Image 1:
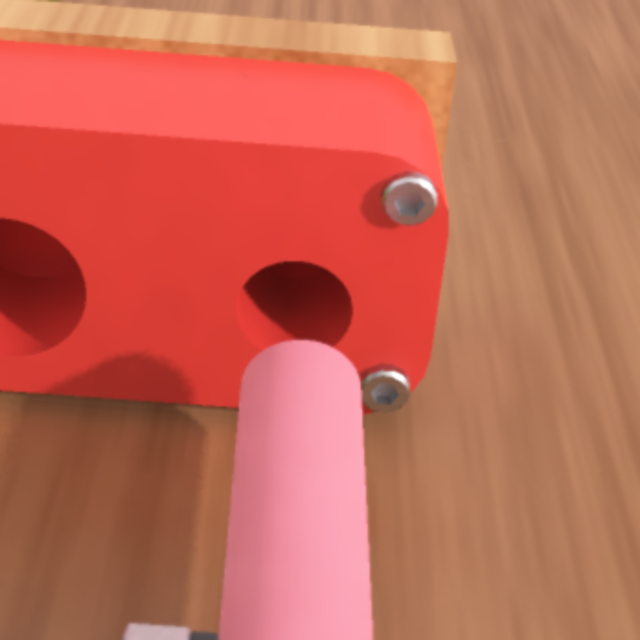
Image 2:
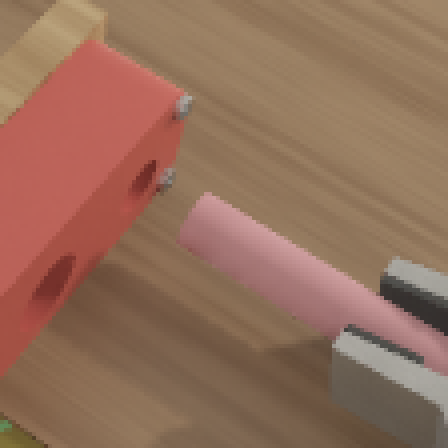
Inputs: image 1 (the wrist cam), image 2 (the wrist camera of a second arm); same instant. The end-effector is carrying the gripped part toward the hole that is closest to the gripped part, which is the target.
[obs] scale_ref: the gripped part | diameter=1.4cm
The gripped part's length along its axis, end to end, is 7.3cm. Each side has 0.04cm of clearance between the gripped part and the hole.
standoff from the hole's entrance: 15 mm
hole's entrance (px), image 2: (139, 186)
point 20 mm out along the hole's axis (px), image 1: (290, 409)
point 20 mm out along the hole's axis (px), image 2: (211, 230)
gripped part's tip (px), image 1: (300, 389)
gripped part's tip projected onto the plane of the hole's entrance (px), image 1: (302, 319)
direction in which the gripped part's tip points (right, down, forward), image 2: [-0.82, -0.52, 0.26]
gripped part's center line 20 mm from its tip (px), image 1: (298, 508)
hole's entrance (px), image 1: (294, 310)

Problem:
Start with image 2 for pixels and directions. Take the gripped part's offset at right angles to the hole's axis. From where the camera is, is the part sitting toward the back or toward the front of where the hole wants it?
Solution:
back

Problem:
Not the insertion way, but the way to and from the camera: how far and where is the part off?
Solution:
2 mm too far from the camera
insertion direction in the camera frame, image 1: [0.02, -0.44, 0.90]
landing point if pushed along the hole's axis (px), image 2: (141, 186)
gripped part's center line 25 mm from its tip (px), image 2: (285, 274)
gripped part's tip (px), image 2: (193, 218)
